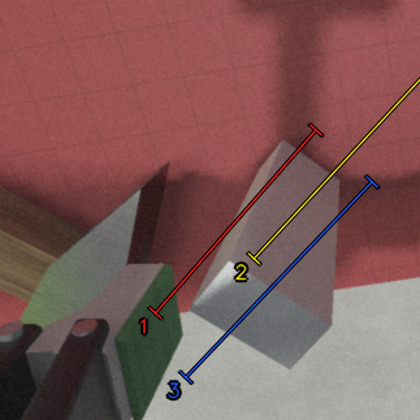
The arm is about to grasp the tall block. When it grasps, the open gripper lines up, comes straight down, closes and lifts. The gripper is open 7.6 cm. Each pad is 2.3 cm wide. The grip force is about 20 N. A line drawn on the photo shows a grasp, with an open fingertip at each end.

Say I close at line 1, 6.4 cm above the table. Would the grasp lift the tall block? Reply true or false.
true
